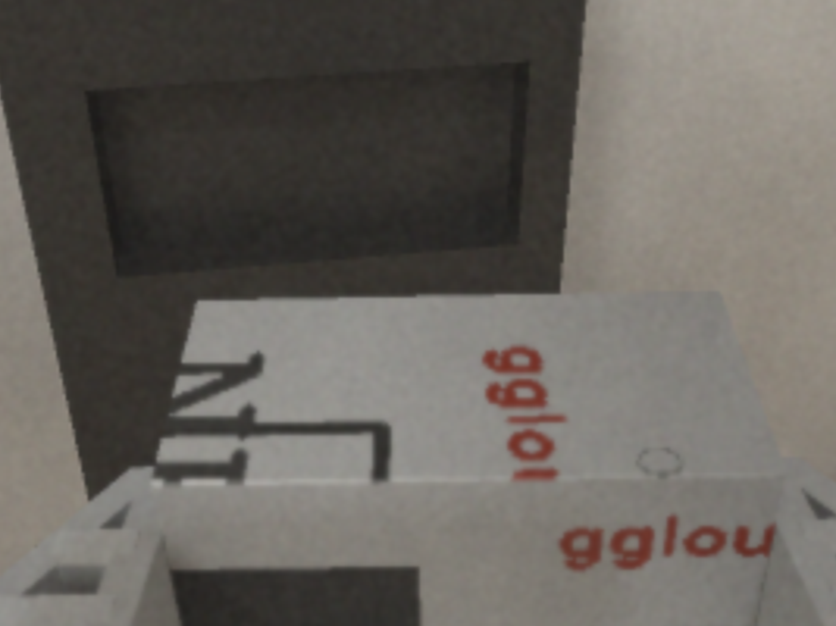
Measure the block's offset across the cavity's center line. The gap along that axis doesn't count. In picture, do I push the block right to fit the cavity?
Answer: No

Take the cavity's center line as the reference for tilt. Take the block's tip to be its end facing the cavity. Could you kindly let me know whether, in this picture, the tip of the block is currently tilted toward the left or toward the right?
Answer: The tip is tilted toward the right.

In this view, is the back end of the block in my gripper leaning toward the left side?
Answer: Yes

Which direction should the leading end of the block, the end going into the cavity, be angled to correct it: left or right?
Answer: left

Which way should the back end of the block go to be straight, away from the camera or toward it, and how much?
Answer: Away from the camera, 2 degrees.

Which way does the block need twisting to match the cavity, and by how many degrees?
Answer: Clockwise, 2°

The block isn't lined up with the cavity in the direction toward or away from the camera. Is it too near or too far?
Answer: Too far

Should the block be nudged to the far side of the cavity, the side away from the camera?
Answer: No

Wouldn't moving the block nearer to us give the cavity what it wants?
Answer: Yes
